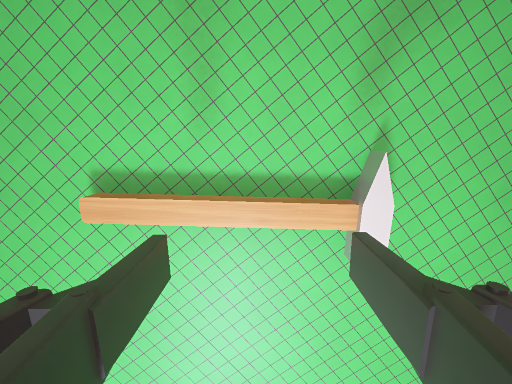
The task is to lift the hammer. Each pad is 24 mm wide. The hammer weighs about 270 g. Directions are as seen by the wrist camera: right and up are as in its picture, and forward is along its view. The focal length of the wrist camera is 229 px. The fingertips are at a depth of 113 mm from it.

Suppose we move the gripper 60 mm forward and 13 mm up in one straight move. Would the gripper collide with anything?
Yes
